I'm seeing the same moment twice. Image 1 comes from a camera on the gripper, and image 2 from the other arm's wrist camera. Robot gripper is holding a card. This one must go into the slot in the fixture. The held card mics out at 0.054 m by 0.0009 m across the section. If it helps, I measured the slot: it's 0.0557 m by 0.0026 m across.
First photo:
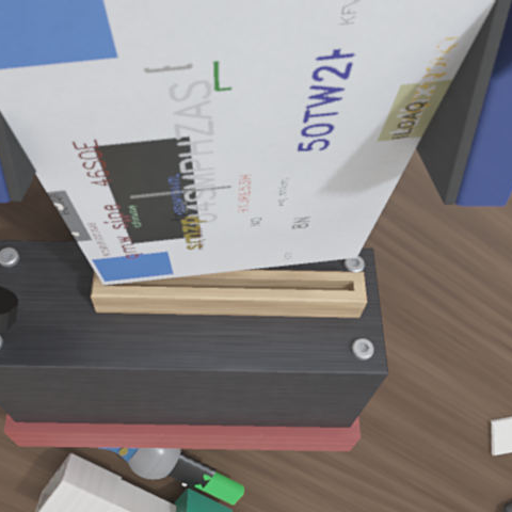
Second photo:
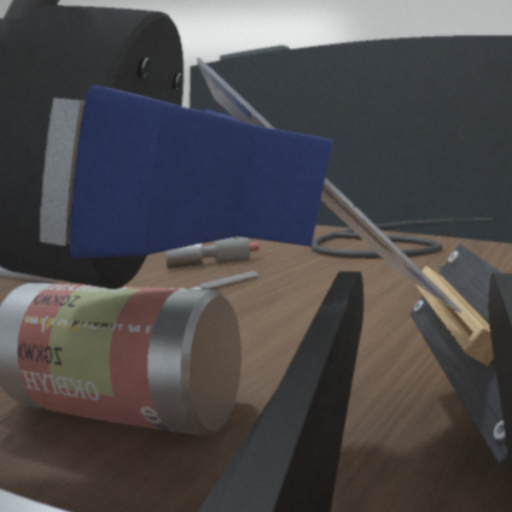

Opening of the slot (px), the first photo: (229, 283)
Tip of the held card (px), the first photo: (230, 269)
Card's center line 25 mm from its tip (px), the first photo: (230, 219)
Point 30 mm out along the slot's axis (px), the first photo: (234, 200)
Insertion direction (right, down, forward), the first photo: [-0.03, 0.46, 0.89]
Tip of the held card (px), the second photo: (424, 288)
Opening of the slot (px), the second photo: (441, 301)
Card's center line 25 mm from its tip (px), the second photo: (366, 232)
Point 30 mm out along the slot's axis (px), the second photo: (359, 249)
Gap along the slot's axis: 7 mm
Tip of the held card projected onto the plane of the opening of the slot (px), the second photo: (442, 299)
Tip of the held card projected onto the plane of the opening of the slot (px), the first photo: (229, 285)
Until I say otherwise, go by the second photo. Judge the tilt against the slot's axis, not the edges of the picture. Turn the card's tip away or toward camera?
toward
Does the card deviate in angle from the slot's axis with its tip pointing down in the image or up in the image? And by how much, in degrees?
10 degrees down
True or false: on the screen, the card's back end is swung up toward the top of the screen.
True
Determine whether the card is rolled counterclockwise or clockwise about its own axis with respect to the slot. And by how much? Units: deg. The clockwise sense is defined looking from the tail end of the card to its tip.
7 degrees counterclockwise
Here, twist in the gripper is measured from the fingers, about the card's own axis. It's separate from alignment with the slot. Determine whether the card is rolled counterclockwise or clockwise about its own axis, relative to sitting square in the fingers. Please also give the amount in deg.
7 degrees counterclockwise
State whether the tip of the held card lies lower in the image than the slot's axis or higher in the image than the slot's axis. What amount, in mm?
1 mm higher
